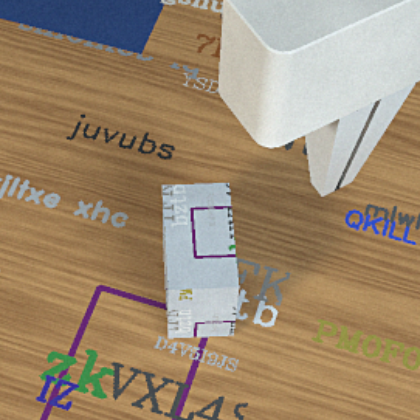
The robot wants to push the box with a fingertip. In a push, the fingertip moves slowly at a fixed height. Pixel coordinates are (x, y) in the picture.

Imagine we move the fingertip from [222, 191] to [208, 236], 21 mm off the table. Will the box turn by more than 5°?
No.

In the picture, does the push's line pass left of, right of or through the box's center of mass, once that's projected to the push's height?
Through it

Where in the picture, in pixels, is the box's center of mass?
[198, 261]
